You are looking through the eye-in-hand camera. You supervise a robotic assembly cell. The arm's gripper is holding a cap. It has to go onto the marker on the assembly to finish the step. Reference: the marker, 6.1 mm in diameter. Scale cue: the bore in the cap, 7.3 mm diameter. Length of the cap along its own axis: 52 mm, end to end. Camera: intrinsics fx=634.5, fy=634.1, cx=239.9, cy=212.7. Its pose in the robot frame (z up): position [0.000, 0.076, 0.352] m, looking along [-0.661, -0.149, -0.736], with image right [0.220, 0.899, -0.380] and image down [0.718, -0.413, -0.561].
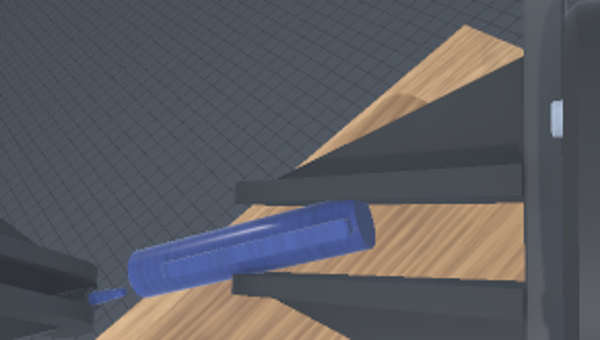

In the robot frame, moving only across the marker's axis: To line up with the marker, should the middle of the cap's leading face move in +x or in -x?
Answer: +x

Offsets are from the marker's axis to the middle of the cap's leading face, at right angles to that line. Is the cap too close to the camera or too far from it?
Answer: Too far

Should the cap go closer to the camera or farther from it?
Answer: Closer

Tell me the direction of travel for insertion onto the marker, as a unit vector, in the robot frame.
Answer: [-0.32, -0.94, -0.14]

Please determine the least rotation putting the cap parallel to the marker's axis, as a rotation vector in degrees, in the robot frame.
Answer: [0, 0, 0]

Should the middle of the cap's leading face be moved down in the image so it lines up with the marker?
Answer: yes

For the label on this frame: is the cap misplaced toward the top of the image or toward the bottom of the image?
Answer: Top

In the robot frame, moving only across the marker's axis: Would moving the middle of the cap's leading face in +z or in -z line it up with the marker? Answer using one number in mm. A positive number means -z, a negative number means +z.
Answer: -0.4

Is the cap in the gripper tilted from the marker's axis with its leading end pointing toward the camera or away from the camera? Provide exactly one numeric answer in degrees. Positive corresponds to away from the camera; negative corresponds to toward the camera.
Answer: 0

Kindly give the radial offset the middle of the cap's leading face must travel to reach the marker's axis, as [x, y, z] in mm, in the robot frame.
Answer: [3.6, -1.3, 0.4]
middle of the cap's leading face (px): (142, 274)
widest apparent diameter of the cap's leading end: 48 px
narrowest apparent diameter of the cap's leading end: 29 px
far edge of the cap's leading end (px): (155, 271)
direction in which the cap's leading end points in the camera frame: [-0.86, 0.23, 0.45]
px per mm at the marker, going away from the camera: 2.9
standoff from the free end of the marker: 3.9 mm
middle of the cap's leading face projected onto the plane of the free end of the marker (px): (128, 277)
